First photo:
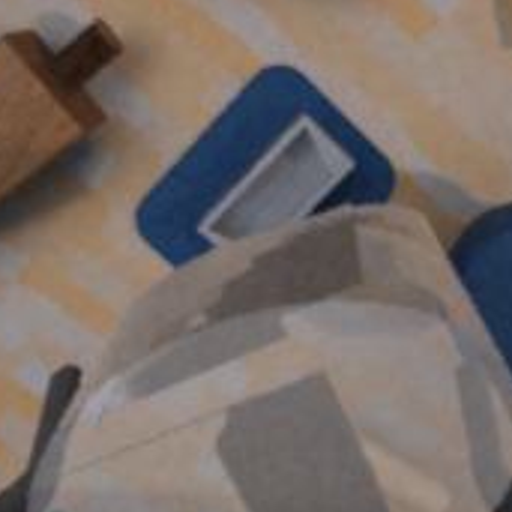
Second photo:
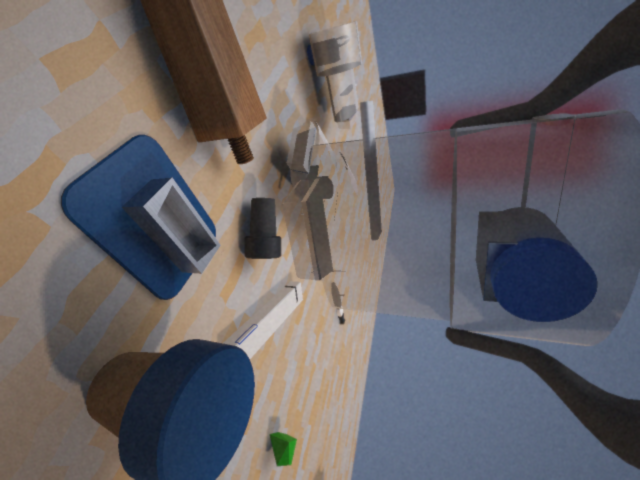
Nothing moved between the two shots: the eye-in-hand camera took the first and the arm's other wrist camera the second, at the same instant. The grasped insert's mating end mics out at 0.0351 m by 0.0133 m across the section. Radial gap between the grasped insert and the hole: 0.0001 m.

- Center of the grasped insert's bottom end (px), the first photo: (280, 267)
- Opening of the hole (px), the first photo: (275, 197)
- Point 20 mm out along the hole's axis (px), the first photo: (273, 216)
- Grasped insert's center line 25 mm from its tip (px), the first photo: (278, 311)
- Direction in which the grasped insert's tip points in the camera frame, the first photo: [0.00, -0.37, 0.93]
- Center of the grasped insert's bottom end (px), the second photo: (297, 234)
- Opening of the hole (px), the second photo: (187, 228)
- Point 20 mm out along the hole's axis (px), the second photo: (226, 228)
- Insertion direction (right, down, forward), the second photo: [-0.93, -0.02, 0.38]
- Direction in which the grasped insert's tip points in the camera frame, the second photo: [-0.92, -0.02, 0.38]
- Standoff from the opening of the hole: 52.5 mm
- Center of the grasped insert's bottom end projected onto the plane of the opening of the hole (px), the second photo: (184, 233)
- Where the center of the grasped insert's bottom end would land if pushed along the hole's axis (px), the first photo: (282, 204)
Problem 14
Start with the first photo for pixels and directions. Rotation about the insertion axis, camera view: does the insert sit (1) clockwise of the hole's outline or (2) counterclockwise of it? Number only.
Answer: 1
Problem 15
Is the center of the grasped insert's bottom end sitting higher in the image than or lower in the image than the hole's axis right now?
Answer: Lower
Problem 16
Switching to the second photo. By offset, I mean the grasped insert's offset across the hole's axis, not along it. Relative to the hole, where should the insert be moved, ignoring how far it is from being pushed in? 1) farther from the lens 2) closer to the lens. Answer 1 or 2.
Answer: 1
